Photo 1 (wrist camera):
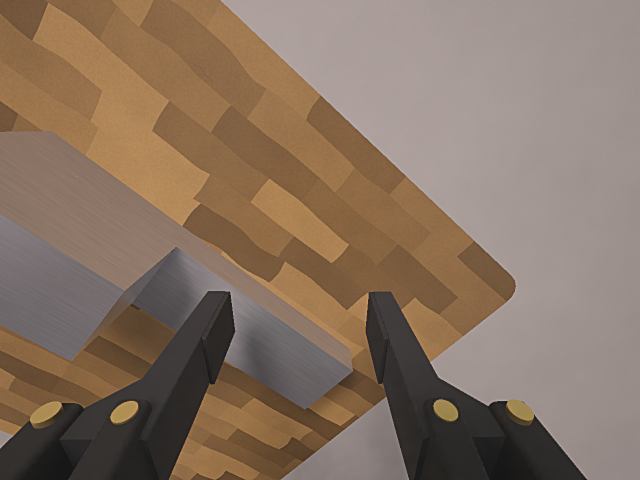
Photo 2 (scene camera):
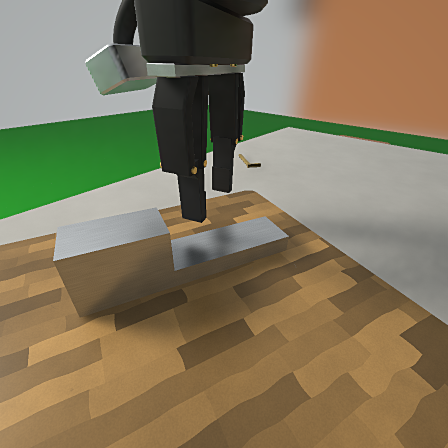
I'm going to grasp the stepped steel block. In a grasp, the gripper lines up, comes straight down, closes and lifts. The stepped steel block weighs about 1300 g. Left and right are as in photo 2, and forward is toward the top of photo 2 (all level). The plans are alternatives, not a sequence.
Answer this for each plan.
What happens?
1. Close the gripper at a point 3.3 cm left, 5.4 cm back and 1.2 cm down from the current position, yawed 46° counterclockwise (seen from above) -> It's held firmly, and lifts cleanly.
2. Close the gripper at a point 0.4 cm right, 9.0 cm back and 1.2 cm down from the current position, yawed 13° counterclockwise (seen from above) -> The fingers miss it, and close on air.
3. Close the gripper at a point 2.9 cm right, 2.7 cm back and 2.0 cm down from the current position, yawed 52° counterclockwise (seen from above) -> It swings in the fingers, since they grip too far from its center of mass.
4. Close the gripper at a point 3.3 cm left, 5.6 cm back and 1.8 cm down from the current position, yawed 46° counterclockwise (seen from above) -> It's held firmly, and lifts cleanly.
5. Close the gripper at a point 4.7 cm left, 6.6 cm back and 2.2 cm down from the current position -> A finger hits the stepped steel block on the way in.
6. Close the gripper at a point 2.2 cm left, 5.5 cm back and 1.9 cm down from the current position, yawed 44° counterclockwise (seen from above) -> It's held firmly, and lifts cleanly.
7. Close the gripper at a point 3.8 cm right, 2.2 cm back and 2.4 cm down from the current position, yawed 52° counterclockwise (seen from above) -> It swings in the fingers, since they grip too far from its center of mass.
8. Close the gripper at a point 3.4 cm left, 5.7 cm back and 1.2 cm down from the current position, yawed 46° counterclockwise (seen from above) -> It's held firmly, and lifts cleanly.
